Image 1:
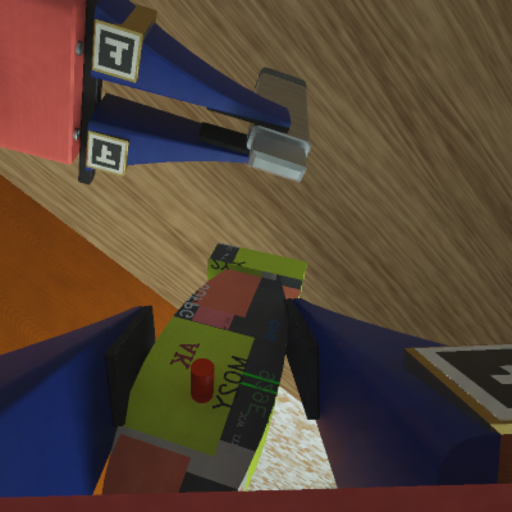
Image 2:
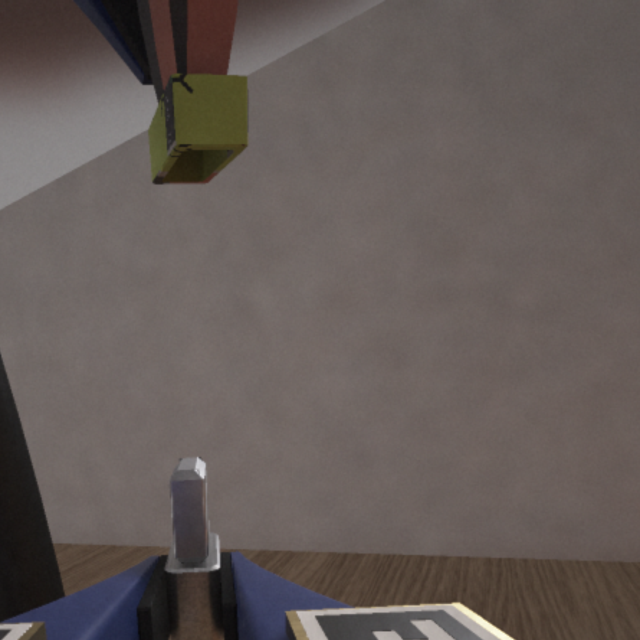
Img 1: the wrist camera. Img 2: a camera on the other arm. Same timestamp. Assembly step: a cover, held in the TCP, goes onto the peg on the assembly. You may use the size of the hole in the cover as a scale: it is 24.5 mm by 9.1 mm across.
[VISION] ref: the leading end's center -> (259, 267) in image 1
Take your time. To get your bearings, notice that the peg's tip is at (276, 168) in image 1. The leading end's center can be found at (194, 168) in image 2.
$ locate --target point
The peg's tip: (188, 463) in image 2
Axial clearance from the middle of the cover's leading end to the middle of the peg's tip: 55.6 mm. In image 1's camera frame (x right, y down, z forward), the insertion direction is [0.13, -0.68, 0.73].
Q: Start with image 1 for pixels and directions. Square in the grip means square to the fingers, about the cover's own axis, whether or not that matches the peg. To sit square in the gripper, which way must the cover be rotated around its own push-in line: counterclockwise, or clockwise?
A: It must be rotated counterclockwise, by 6 degrees.

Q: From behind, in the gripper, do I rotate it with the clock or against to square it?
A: against

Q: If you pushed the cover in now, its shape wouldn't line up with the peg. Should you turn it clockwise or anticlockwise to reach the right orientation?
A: Turn it clockwise.

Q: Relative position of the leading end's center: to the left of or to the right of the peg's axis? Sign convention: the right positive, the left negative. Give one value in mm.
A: -4

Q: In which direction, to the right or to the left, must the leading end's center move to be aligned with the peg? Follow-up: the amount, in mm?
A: 4 mm right
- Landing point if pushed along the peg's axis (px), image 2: (210, 463)
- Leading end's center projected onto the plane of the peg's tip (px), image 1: (266, 177)

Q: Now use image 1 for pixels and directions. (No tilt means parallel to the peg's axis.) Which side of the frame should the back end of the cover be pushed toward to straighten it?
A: Right
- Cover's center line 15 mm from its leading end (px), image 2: (189, 62)
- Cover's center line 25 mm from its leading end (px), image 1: (237, 323)
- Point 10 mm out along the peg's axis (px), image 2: (185, 417)

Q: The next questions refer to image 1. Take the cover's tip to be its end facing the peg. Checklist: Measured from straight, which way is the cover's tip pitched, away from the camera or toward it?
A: The tip is pitched 3° away from the camera.

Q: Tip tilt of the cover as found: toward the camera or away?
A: As found, the tip is tilted 3° away from the camera.
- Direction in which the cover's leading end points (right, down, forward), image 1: [0.31, -0.62, 0.72]

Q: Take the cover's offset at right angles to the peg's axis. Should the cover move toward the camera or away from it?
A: toward

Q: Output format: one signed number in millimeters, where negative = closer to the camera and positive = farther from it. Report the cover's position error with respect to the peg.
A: 4

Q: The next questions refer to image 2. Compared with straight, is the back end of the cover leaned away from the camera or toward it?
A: Toward the camera

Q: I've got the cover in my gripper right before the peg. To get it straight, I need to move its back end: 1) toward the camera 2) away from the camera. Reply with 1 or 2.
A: 2
